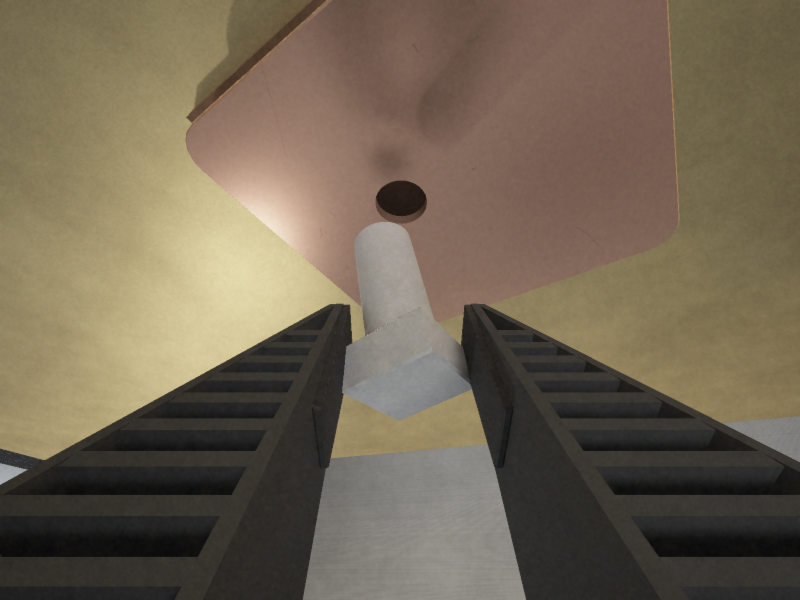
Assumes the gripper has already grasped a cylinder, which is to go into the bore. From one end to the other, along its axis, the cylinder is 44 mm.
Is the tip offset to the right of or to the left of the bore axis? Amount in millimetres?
Left, 5.1 mm
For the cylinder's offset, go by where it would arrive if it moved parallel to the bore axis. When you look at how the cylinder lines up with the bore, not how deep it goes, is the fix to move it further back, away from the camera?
Yes
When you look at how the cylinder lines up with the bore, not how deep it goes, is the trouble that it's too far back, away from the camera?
No
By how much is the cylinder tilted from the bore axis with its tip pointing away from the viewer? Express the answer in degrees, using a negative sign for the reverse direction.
3
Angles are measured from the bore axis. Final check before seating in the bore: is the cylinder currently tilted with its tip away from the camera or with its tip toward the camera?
It is tilted with its tip 3° away from the camera.
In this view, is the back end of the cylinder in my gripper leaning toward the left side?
No
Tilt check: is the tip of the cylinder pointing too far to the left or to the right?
left
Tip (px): (382,245)
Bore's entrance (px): (401,203)
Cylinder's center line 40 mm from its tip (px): (409,372)
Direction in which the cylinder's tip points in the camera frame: [-0.16, -0.73, 0.67]
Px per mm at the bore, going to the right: 3.1
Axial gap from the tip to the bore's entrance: 22.2 mm
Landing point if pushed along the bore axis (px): (385,197)
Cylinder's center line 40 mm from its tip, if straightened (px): (375,379)
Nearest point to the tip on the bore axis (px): (400,251)
